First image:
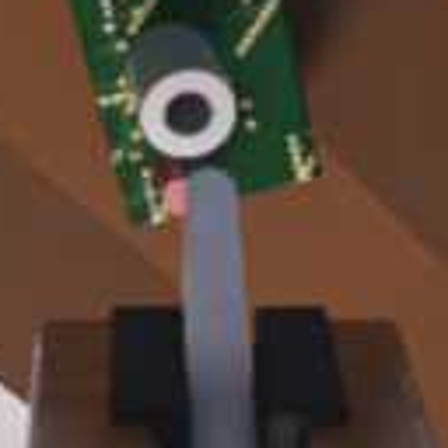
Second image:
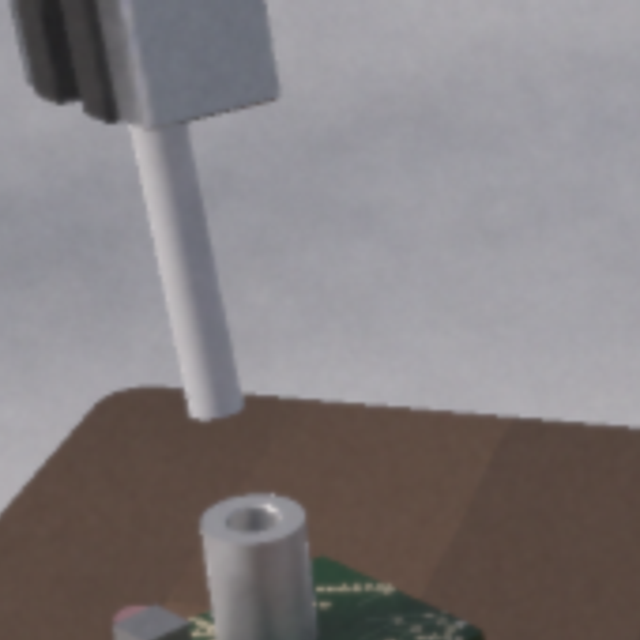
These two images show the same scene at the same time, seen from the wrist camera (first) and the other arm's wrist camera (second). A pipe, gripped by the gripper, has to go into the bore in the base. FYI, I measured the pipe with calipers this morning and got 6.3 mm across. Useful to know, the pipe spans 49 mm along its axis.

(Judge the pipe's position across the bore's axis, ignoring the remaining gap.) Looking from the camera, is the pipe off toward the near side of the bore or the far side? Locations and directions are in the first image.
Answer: Far side

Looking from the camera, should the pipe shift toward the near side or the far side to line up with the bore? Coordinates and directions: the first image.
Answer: Near side

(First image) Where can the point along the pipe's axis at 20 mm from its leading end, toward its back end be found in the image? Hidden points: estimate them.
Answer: x=214, y=290

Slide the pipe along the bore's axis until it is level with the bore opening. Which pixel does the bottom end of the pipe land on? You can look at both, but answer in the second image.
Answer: x=231, y=525

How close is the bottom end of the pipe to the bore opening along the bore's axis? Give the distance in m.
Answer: 0.0149 m

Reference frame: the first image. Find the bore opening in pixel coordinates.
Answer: x=188, y=114

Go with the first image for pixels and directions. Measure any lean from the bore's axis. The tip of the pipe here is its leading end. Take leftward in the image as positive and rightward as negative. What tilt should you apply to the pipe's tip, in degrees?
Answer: 8.9°

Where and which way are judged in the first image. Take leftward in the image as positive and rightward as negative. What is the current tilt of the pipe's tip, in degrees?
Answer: -8.9°

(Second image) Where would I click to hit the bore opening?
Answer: x=252, y=519

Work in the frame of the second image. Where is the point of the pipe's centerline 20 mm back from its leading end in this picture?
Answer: x=181, y=237

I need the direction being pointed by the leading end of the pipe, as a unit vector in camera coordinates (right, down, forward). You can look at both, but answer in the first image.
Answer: [0.03, -0.30, 0.95]

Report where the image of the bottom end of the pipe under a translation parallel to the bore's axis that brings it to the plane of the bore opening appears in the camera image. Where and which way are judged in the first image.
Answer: x=188, y=133

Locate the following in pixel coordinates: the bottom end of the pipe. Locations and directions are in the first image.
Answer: x=209, y=191

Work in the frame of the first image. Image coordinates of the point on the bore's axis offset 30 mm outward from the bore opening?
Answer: x=235, y=239

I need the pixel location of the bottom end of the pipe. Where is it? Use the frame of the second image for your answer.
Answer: x=217, y=410

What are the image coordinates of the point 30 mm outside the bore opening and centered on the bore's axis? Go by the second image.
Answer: x=223, y=280

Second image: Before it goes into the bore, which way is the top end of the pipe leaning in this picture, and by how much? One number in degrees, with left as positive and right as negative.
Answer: 4.2°

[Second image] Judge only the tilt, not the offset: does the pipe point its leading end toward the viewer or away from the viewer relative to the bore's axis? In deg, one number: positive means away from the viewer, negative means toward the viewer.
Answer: -8.3
